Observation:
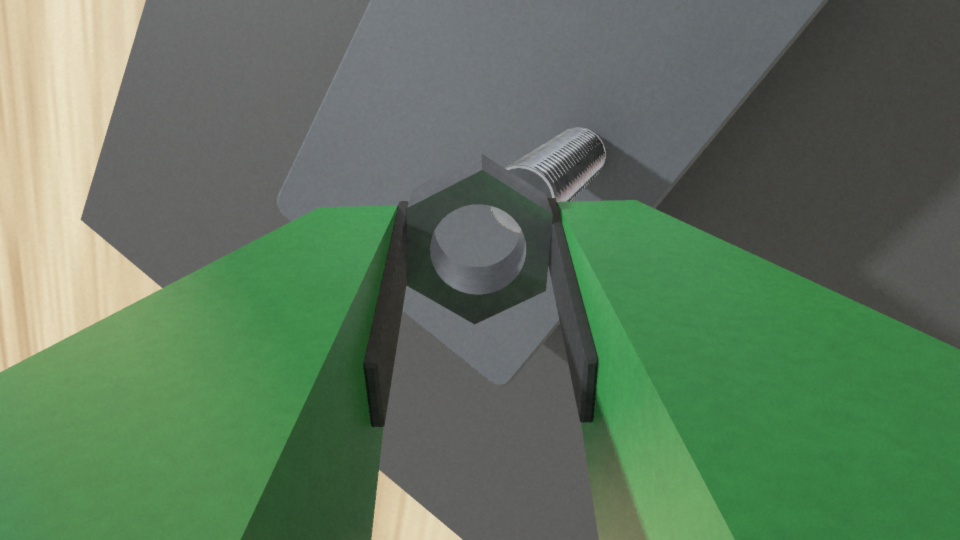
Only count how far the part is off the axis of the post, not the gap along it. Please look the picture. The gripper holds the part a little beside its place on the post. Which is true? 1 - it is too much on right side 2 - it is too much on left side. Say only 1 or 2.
2
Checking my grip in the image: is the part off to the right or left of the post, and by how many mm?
Left, 1.4 mm
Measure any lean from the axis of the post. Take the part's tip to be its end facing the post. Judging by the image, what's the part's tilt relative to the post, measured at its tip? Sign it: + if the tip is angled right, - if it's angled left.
-22°
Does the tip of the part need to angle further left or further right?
Further right
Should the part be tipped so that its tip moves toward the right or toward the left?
Its tip should move toward the right.
